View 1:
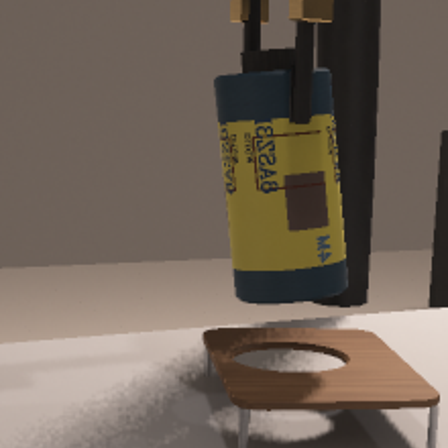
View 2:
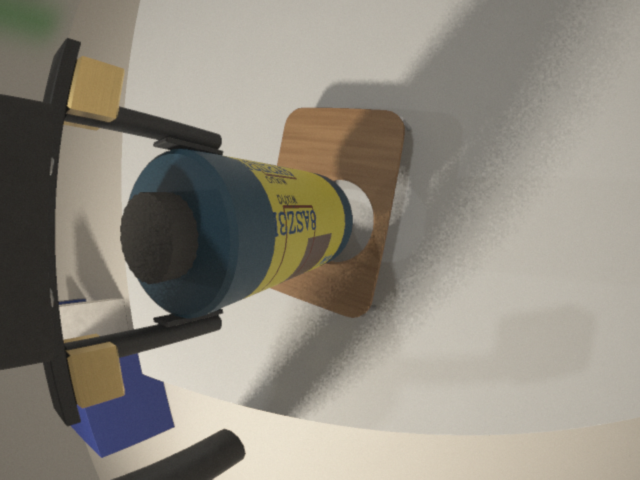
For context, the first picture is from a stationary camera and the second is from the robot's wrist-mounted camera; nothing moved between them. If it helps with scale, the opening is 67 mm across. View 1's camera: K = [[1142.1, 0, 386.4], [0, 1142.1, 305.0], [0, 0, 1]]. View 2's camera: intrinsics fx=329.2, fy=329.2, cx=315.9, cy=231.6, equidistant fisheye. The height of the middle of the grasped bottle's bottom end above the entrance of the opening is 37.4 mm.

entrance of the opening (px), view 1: x=289, y=356
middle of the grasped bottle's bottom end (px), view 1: x=292, y=293
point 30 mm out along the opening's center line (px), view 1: x=292, y=306
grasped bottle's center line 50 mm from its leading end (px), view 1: x=284, y=208
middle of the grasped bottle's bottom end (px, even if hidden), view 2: x=309, y=219
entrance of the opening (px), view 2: x=333, y=220
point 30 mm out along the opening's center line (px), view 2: x=314, y=219
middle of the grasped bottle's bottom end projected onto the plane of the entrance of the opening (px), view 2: x=333, y=221
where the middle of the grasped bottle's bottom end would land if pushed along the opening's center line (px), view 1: x=289, y=356
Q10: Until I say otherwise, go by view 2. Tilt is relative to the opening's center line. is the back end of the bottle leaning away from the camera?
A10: no
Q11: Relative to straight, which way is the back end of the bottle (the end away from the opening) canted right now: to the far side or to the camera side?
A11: Camera side
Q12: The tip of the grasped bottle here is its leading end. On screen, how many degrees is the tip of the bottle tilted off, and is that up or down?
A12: 4°, up
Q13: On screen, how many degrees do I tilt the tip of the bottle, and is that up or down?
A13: 4°, down
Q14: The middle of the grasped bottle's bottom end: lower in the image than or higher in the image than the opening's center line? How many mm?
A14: lower, 0.4 mm
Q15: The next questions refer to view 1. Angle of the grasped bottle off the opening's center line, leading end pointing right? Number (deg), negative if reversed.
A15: 8
